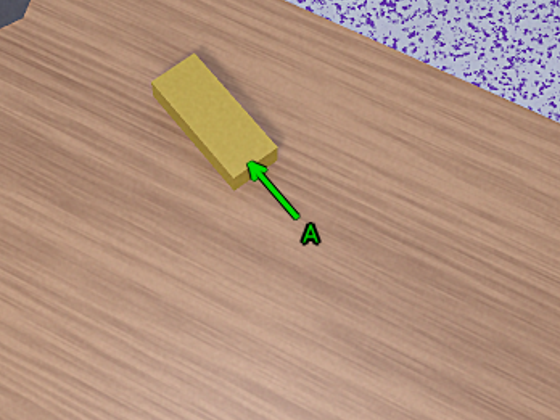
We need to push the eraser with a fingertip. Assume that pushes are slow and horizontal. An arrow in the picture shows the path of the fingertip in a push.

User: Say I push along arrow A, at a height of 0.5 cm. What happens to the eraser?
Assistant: It slides along with almost no turn.
